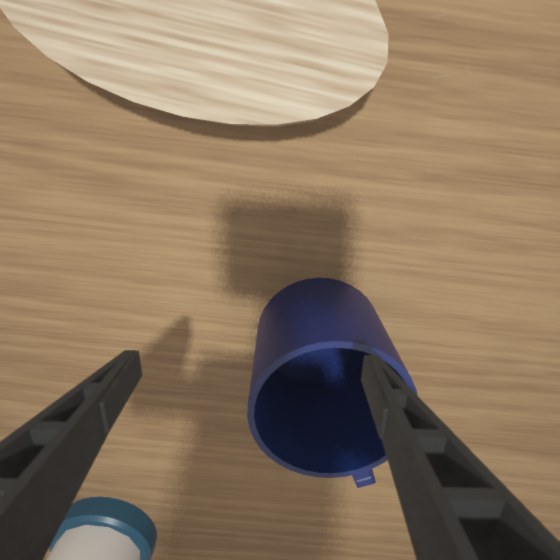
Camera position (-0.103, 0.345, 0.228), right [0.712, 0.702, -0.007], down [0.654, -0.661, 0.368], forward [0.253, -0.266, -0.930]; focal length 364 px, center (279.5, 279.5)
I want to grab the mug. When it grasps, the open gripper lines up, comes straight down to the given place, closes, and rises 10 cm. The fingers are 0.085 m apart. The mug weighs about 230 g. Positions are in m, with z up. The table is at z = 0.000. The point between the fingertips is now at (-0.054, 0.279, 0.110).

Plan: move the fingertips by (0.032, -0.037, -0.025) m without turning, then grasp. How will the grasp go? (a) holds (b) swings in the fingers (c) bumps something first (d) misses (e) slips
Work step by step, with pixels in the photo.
Open fingertips: (167, 417) and (338, 421)
Their height above the table: 0.086 m
Way in: clear.
Between the pads: nothing. They close 0.004 m short of it.
Answer: d
